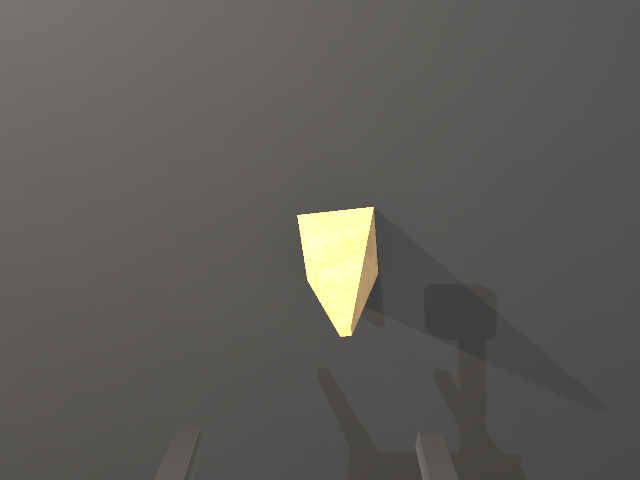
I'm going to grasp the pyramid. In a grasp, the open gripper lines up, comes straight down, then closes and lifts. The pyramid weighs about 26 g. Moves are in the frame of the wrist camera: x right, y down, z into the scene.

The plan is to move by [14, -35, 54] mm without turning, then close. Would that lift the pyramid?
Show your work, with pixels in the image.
Open fingertips: [270, 294] and [419, 296]
Their height above the table: 51 mm
Way in: clear.
The fingers overlap it by 22 mm from their tips.
Width at the pads: 15 mm
Once gripped, the pads press on it about 15° from head-on.
Weight: about 26 g
Center of mass: [340, 263], 2 mm horizontally from the middle of where it's gripped
The pads can hold that.
Answer: Yes.
